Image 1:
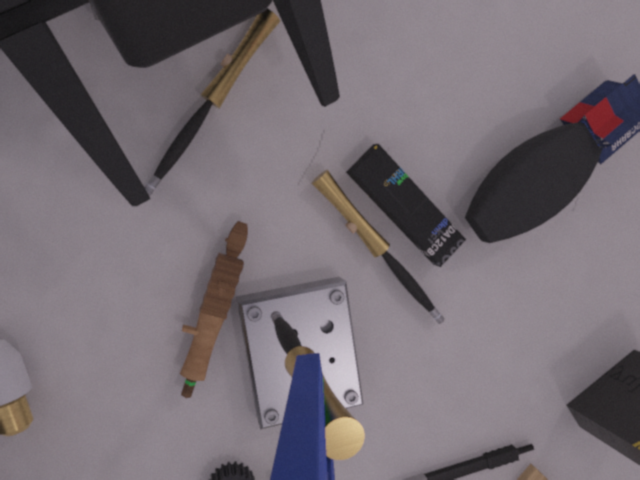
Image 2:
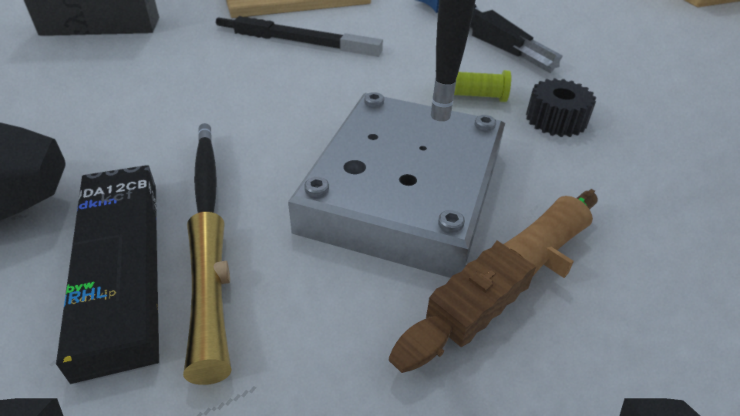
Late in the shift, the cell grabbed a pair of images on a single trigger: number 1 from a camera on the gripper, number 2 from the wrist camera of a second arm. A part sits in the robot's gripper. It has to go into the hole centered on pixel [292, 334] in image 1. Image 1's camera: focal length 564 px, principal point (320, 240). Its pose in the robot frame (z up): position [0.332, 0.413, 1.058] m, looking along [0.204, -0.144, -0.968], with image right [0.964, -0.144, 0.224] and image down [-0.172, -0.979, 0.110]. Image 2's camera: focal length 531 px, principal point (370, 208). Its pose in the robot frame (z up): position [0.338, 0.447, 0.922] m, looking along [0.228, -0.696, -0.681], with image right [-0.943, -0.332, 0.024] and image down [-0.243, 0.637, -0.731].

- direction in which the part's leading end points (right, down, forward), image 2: [-0.04, 0.76, 0.65]
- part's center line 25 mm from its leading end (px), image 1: (288, 339)
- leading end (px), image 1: (275, 316)
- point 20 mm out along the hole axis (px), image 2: (414, 114)
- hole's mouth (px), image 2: (408, 179)
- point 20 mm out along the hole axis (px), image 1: (302, 348)
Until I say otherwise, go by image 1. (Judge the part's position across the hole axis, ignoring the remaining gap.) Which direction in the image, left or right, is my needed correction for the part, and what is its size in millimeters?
Right, 11.7 mm
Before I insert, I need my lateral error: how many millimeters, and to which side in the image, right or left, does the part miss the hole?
11.7 mm, left
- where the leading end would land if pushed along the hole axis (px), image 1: (263, 296)
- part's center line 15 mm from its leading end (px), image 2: (451, 40)
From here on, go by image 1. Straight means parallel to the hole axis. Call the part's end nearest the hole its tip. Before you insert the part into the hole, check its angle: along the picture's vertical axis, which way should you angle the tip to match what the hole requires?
Down
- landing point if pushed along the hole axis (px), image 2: (424, 235)
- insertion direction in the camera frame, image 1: [-0.22, -0.11, 0.97]
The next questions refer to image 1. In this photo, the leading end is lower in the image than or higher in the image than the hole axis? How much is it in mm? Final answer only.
16.2 mm higher
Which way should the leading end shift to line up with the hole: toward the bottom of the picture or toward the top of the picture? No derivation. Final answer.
down
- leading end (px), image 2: (440, 116)
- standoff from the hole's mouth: 32.5 mm
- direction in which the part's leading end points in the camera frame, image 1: [-0.23, -0.16, 0.96]
